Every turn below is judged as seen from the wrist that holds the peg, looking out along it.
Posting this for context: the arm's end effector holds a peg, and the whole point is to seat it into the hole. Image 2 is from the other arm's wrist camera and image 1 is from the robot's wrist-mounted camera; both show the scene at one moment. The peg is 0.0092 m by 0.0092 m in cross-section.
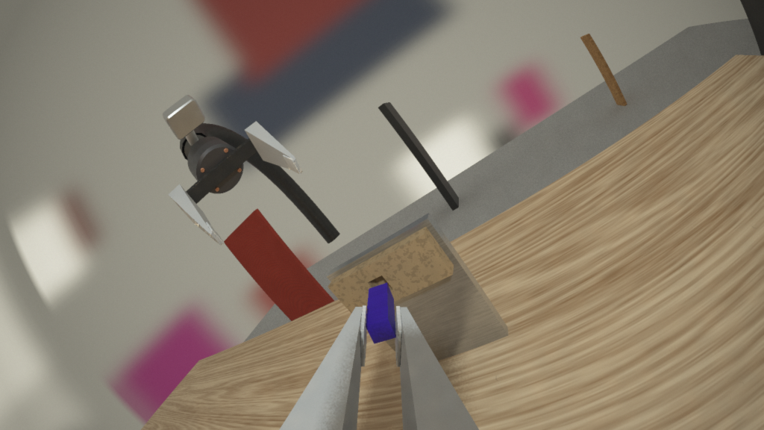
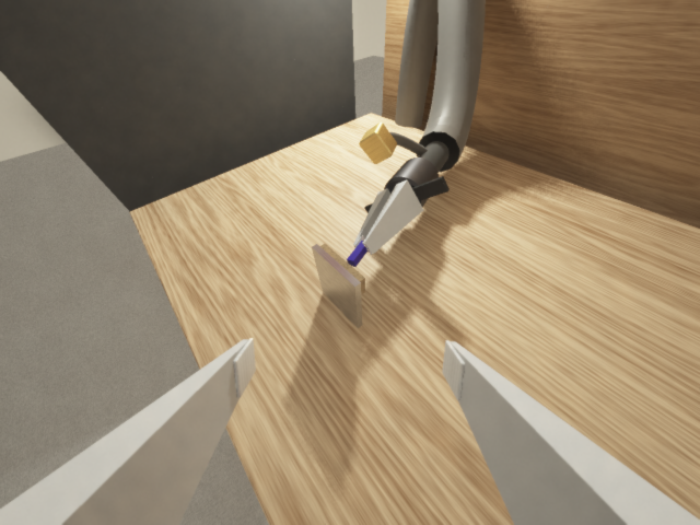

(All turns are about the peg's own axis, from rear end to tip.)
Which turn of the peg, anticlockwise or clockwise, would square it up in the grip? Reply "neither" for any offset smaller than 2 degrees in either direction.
clockwise
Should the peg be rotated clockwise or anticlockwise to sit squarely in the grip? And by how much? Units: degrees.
21 degrees clockwise
